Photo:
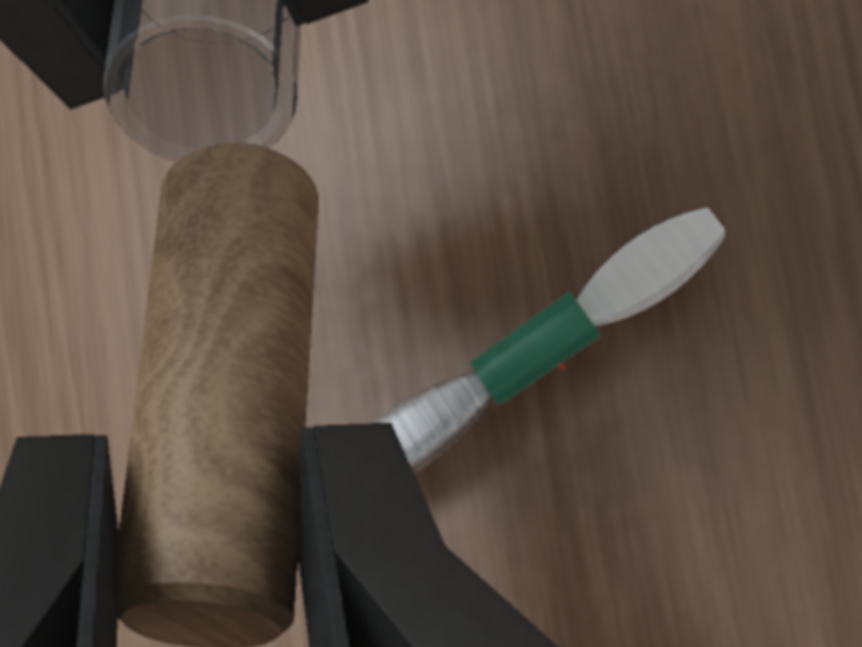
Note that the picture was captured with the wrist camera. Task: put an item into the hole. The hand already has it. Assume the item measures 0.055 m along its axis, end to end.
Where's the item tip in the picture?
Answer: (240, 191)
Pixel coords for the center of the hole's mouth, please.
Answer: (200, 99)
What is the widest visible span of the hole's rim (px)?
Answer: 154
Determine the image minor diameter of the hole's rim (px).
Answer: 118
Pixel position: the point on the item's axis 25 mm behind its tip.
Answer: (224, 371)
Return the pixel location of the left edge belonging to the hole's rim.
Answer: (123, 91)
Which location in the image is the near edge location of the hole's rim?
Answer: (204, 36)
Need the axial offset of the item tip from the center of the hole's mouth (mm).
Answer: 13.6
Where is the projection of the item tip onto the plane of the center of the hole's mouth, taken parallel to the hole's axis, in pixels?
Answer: (247, 105)
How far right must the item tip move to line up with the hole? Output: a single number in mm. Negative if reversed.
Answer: -6.0
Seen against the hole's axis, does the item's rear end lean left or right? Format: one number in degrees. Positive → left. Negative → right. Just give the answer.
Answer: +1
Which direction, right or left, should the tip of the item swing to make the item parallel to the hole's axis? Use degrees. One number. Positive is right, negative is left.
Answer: -1
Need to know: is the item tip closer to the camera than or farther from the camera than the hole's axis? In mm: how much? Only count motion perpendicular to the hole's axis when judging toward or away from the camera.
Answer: 0.1 mm farther
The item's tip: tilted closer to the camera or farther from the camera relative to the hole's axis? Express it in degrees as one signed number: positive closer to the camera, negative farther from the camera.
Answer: +1
